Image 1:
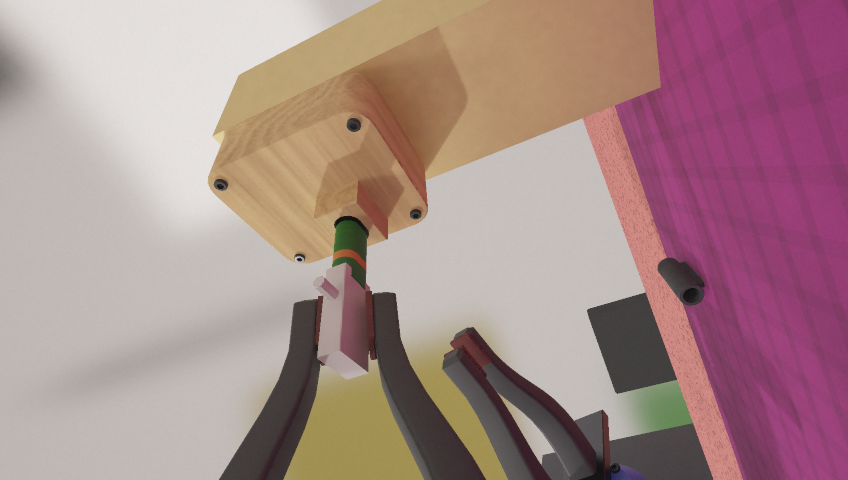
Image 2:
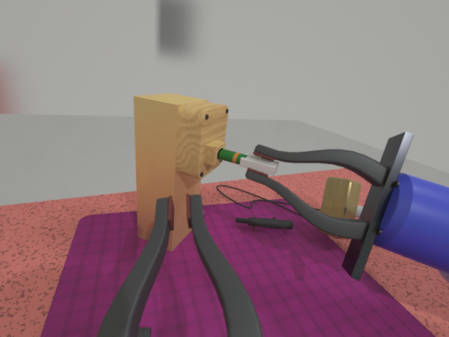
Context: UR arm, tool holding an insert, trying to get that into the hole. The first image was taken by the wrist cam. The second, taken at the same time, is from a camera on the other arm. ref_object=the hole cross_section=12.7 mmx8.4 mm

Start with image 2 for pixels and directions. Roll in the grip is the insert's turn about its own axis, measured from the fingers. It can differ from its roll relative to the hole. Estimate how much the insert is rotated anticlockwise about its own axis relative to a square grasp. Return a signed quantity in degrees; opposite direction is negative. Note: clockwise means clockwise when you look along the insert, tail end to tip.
26

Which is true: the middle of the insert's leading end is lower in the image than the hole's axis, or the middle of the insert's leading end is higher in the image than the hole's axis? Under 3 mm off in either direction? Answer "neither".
neither

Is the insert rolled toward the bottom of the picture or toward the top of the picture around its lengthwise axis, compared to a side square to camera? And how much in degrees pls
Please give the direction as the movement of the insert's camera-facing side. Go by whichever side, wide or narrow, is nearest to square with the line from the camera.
Unclear from this view: somewhere between 3° up and 30° down. I'd look again from closer, or from another side.
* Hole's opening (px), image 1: (351,229)
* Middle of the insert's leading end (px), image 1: (351,232)
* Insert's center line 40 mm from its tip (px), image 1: (345,337)
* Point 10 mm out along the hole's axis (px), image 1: (350,252)
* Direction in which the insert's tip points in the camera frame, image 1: [-0.08, -0.74, 0.67]
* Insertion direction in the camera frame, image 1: [-0.07, -0.74, 0.67]
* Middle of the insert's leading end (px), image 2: (221,154)
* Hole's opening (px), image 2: (220,153)
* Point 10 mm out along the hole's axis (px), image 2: (230,156)
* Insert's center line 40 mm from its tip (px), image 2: (266,166)
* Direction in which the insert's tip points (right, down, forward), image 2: [-0.91, -0.26, 0.31]
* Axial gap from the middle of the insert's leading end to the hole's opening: 1.2 mm
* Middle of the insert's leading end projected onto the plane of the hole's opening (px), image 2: (220,153)
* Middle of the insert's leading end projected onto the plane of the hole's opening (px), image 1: (351,229)
